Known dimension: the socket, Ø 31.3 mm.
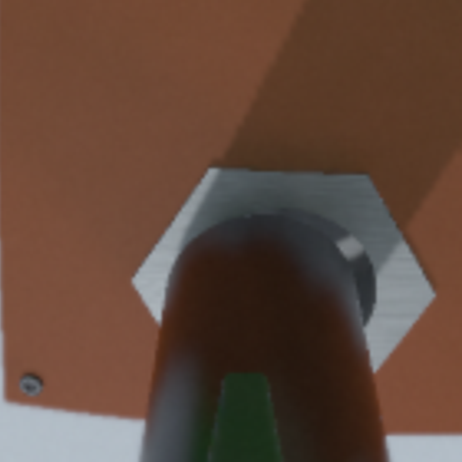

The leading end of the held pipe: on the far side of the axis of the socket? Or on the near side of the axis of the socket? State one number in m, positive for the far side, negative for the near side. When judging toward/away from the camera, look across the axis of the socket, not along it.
-0.0005
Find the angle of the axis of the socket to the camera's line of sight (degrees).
27°
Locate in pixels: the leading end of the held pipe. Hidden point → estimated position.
[260, 297]
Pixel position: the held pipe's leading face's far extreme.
[250, 372]
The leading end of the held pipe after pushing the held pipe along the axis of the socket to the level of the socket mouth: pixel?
[262, 286]
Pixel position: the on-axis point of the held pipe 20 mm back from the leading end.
[262, 360]
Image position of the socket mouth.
[282, 291]
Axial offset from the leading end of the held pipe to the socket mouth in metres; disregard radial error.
0.0040 m
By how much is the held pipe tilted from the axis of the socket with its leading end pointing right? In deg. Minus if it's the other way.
-5
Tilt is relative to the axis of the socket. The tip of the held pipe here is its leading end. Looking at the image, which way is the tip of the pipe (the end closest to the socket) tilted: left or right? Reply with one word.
left
